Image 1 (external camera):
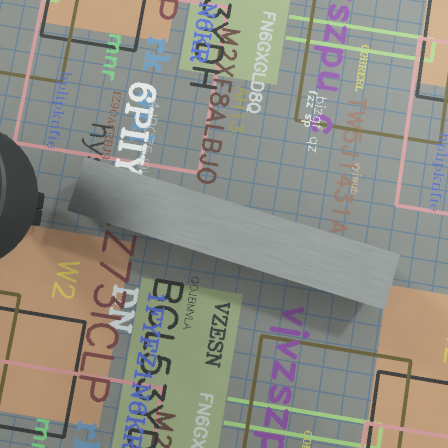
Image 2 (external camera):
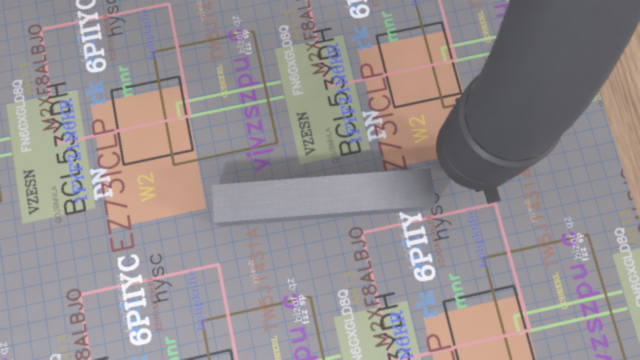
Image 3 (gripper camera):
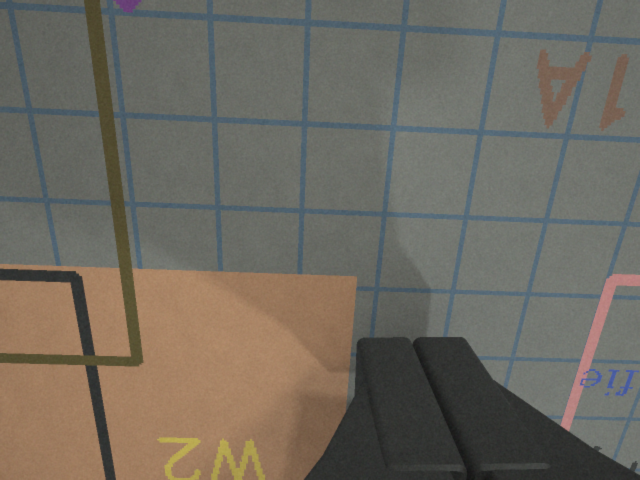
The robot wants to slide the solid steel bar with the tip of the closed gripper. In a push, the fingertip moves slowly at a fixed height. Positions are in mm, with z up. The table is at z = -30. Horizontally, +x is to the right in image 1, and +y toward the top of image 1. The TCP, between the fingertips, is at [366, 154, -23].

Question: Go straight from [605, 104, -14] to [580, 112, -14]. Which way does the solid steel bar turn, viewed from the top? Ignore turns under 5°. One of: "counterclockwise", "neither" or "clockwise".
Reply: neither
